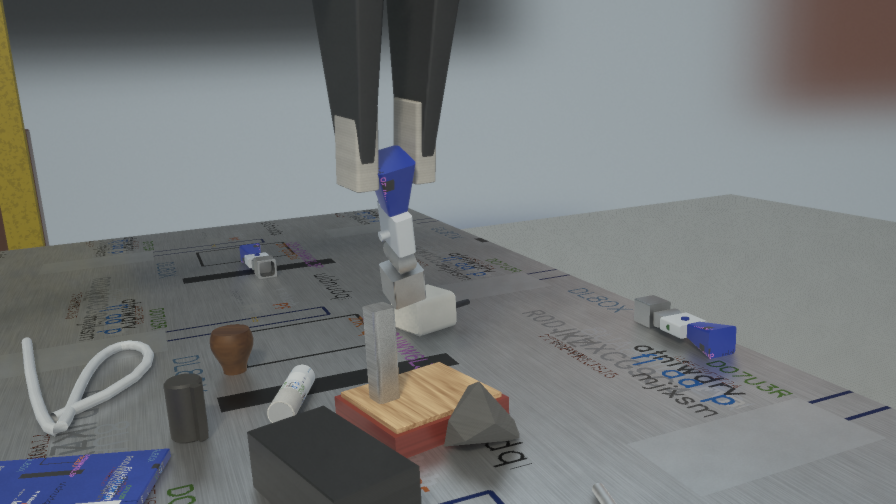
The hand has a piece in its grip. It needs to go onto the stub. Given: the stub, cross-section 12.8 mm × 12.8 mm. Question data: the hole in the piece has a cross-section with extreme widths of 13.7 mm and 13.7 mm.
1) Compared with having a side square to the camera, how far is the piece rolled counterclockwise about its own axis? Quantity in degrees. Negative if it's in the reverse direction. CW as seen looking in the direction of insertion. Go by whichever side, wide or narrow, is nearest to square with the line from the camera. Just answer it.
21

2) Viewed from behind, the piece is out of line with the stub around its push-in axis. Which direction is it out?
Clockwise

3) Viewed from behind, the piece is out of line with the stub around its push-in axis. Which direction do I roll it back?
Counterclockwise

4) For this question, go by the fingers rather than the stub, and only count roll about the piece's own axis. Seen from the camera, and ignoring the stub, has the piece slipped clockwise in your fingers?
Yes

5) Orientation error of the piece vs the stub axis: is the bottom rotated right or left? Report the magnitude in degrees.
right, 3°

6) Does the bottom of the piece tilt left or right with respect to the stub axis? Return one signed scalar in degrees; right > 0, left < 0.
3

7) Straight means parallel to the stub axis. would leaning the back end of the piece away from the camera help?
yes

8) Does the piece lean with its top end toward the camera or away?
toward
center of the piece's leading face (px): x=404, y=295
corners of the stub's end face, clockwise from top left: x=360, y=306, x=382, y=301, x=396, y=307, x=373, y=312
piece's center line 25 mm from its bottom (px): x=399, y=255
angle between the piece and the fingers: 19°
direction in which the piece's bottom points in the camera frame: [0.05, 0.80, 0.60]
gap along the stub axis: 4.5 mm
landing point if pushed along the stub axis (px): x=405, y=303
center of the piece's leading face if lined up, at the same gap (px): x=377, y=298
